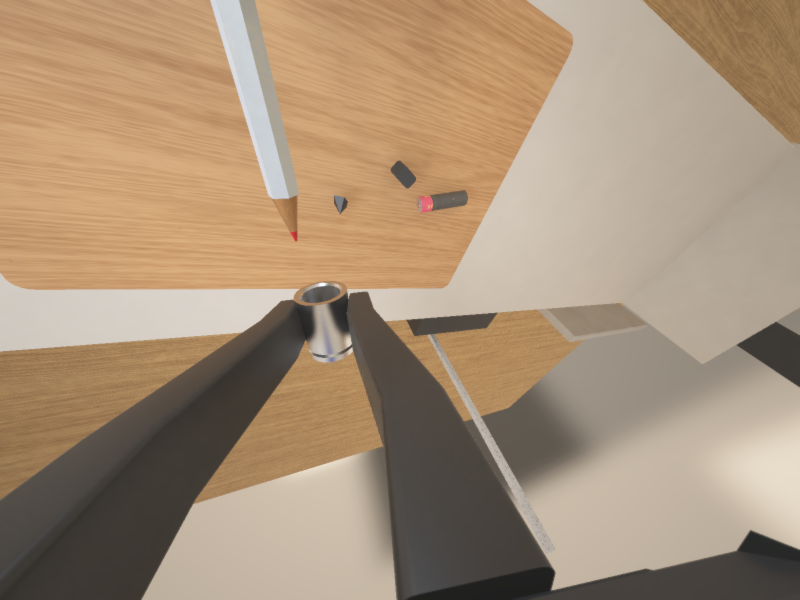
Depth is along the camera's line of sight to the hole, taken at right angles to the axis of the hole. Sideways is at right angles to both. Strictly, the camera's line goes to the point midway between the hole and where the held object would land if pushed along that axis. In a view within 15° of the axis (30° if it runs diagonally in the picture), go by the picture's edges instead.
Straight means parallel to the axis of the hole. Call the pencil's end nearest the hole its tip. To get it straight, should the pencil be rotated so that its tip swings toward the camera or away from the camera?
Toward the camera

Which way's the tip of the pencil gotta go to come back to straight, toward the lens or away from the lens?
Toward

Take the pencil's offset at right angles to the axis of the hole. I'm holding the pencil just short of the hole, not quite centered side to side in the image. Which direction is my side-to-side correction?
Rightward.

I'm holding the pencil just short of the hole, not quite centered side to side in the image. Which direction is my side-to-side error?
Leftward.
